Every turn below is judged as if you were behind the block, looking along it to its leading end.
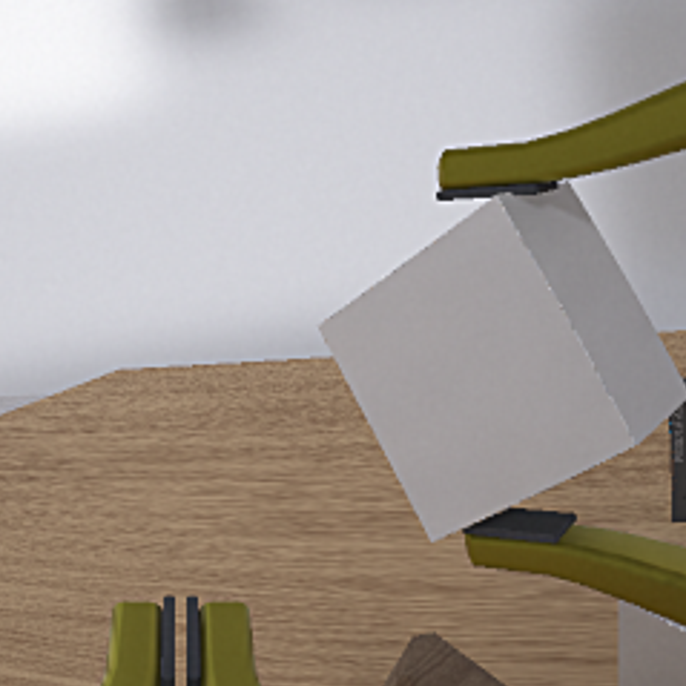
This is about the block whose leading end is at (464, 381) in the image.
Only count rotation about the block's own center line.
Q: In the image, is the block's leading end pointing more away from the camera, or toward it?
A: toward
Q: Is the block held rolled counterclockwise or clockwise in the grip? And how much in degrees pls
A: 29° clockwise
